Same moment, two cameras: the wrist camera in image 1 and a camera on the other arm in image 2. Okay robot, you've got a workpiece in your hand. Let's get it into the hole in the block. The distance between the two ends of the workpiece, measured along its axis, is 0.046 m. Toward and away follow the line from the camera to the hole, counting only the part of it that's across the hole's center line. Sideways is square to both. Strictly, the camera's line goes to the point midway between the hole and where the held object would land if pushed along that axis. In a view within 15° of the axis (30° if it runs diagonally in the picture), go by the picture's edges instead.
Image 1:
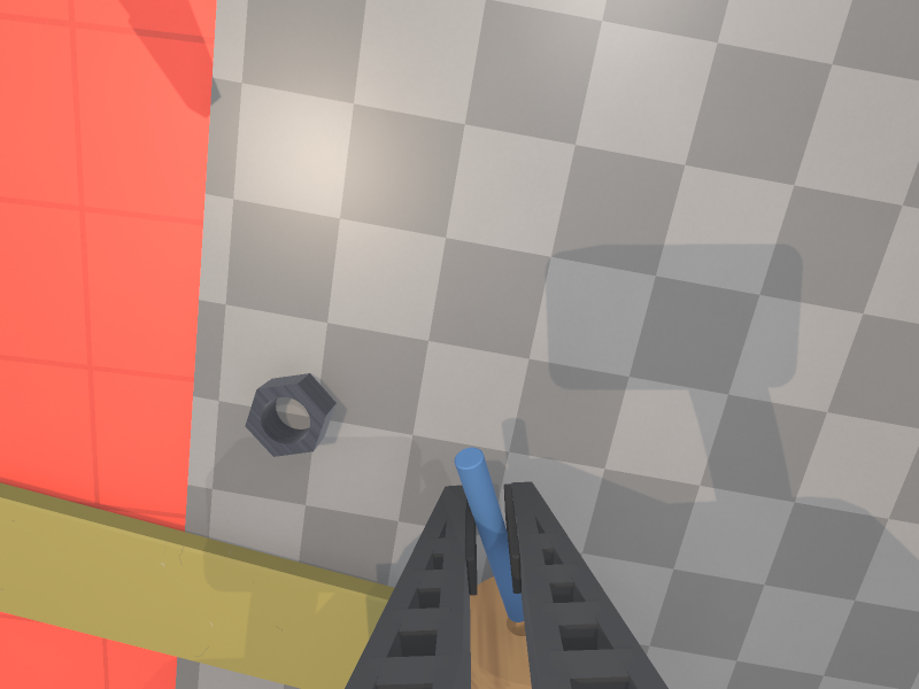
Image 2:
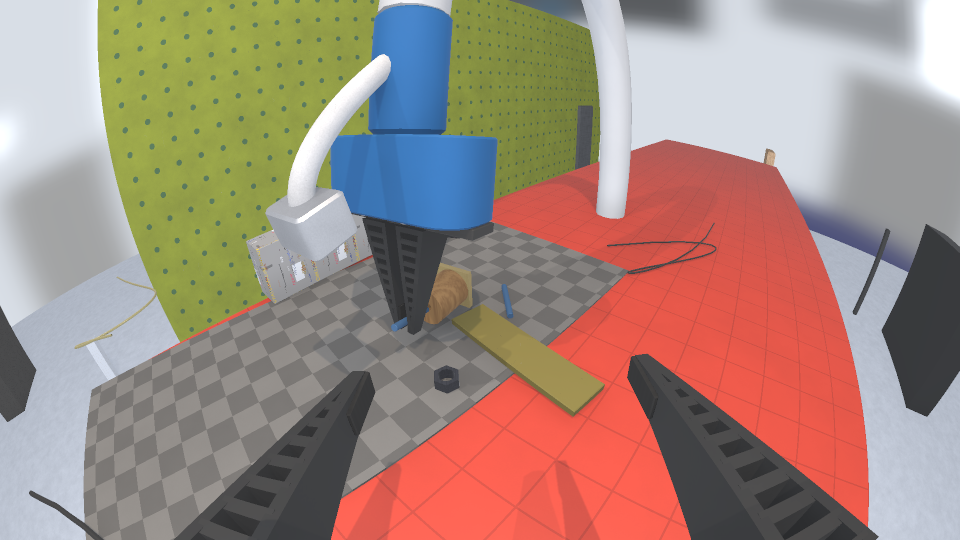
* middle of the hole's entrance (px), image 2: (427, 306)
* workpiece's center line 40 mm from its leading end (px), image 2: (399, 325)
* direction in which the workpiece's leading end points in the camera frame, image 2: [0.34, -0.18, 0.92]
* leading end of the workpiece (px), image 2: (426, 309)
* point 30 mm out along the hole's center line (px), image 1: (519, 498)
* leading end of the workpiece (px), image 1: (518, 611)
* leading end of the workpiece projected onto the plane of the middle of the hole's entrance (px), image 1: (519, 622)
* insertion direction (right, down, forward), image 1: [0.05, 0.98, 0.21]
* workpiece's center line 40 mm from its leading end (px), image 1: (477, 483)
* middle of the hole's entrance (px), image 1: (522, 623)
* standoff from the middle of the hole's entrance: 3 mm
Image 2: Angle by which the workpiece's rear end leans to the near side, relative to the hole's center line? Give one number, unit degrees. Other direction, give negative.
+21
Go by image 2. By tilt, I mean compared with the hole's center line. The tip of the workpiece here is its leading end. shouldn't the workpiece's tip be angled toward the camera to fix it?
yes
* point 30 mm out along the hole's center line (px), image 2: (402, 326)
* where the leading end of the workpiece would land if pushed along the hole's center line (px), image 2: (428, 307)
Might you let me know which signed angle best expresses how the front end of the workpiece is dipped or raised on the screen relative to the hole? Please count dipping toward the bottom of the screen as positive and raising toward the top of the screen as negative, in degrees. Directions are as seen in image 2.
+4°
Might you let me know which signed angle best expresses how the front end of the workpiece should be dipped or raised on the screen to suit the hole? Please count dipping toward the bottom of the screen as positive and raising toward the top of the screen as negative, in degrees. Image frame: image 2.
-4°
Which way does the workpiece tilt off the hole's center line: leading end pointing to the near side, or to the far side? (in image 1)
far side
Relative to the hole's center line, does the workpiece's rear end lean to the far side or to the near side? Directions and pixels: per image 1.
near side
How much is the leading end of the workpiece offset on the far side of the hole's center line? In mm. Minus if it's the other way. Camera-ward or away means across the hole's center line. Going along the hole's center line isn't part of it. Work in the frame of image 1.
0
